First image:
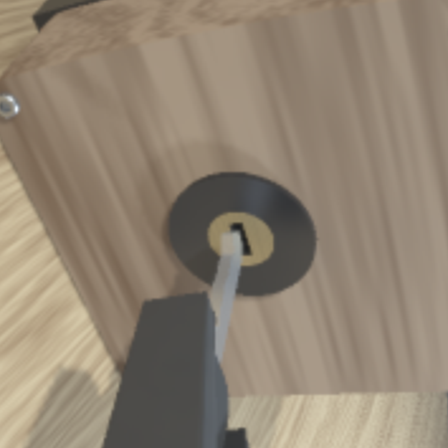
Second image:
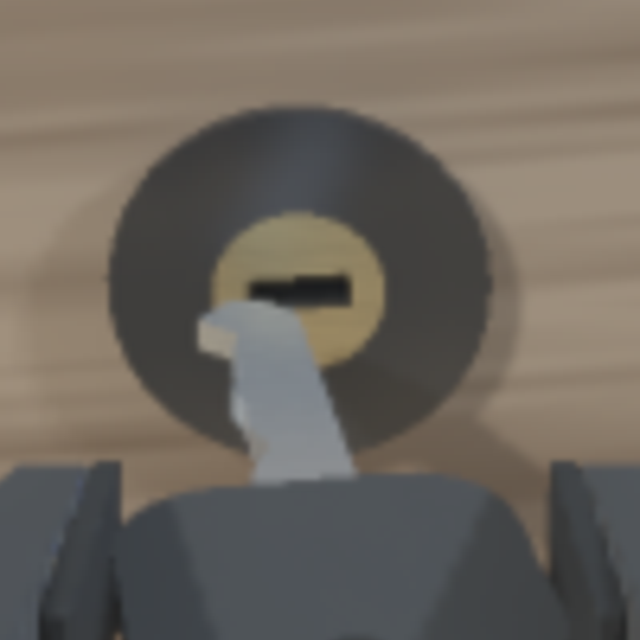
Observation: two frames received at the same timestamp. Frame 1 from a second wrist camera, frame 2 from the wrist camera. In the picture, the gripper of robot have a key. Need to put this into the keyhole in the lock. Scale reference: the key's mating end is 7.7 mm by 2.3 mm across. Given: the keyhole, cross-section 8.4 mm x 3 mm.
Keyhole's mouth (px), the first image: [240, 239]
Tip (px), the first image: [233, 235]
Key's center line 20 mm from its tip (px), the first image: [217, 315]
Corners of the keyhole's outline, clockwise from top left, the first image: [228, 223], [242, 222], [253, 254], [239, 255]
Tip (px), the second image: [242, 314]
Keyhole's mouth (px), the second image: [299, 293]
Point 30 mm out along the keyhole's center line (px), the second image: [290, 482]
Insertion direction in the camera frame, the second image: [0.00, -0.44, 0.90]
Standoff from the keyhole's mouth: 4.5 mm
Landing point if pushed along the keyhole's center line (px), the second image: [244, 289]
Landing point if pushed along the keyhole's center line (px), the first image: [238, 222]
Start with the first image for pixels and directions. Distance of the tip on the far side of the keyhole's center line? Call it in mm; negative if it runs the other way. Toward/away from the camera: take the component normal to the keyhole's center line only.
-4.1
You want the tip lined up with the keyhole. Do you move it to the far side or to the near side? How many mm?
Far side, 4.1 mm
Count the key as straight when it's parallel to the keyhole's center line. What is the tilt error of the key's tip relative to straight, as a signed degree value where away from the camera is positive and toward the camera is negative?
-9°
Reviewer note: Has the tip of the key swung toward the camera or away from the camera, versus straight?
The tip has swung 9° toward the camera.
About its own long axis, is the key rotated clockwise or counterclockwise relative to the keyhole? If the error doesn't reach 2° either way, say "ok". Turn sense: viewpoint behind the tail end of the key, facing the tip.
Clockwise
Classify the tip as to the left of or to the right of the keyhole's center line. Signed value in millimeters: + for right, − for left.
-1.6
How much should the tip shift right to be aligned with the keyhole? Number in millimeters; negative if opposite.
1.6
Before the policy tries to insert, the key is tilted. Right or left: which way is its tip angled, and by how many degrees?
Left, 5 degrees
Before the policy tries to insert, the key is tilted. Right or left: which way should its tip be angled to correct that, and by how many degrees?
Right, 5 degrees
